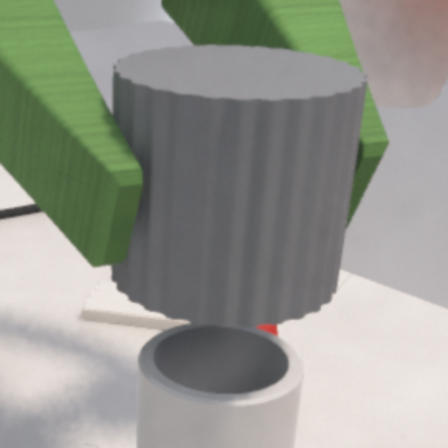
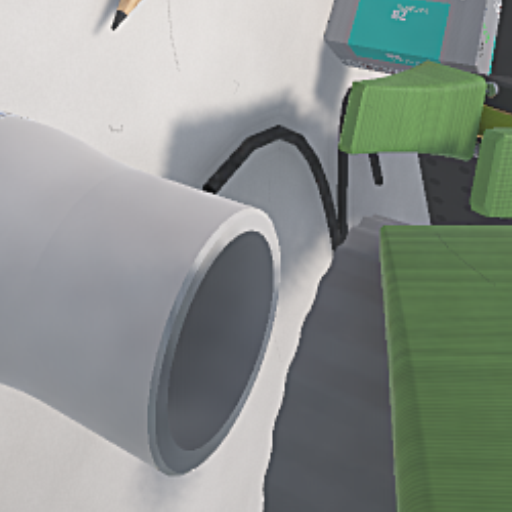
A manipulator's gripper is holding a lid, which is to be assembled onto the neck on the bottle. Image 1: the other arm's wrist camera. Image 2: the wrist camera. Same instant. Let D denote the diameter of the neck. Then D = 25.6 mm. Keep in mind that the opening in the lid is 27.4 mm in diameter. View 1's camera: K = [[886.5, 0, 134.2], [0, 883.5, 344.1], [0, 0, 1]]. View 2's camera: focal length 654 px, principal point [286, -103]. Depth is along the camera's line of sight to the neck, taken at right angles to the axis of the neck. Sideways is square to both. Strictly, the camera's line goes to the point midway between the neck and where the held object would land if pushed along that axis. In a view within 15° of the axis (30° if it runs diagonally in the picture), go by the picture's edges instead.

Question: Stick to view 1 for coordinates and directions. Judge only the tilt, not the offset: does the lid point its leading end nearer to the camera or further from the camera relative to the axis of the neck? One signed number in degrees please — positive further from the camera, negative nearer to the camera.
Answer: 0
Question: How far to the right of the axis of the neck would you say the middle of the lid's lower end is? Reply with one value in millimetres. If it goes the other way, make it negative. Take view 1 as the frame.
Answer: -1
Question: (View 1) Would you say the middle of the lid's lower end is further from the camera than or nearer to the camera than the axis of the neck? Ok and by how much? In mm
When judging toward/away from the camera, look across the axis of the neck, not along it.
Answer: 0 mm
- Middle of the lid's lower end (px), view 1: [223, 275]
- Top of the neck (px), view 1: [220, 358]
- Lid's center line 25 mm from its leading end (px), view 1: [236, 105]
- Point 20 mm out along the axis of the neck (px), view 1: [229, 237]
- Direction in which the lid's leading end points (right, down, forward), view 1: [-0.02, 0.87, 0.49]
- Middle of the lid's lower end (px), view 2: [341, 393]
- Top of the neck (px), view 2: [227, 333]
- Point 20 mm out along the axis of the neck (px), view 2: [403, 411]
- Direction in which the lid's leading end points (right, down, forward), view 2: [-0.88, -0.06, 0.46]
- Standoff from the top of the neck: 14 mm
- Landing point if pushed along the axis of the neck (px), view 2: [224, 340]
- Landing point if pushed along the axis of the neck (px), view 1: [217, 356]
